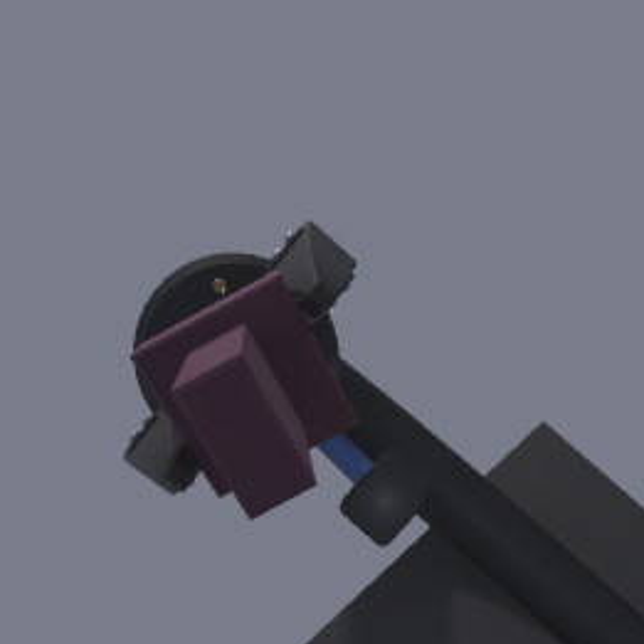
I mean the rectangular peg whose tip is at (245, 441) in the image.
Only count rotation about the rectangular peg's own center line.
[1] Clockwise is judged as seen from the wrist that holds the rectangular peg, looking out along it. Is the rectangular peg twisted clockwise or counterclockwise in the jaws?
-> counterclockwise
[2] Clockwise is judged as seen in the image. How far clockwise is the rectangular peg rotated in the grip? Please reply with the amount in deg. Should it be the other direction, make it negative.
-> 22
